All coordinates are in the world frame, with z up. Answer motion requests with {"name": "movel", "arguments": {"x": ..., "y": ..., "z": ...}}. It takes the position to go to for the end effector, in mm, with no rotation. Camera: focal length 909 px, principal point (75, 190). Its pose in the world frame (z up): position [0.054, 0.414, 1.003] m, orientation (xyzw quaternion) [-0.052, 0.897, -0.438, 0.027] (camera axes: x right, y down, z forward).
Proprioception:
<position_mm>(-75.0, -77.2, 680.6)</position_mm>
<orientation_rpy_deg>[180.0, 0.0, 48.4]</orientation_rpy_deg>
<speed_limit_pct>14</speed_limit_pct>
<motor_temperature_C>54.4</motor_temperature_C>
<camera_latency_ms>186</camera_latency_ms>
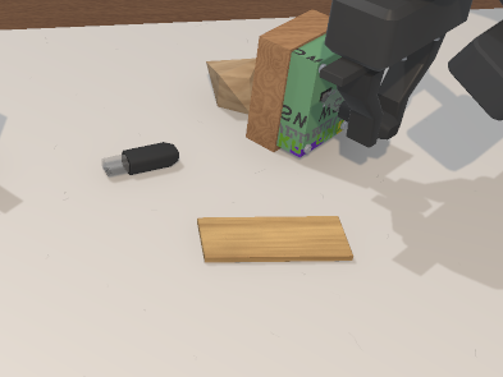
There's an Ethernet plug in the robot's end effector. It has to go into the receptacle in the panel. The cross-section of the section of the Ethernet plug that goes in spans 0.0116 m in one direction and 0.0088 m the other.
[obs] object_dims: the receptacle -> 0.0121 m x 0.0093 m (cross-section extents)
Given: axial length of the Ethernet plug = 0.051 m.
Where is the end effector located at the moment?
(-75.0, -77.2, 680.6)
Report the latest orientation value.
[180.0, 0.0, 48.4]
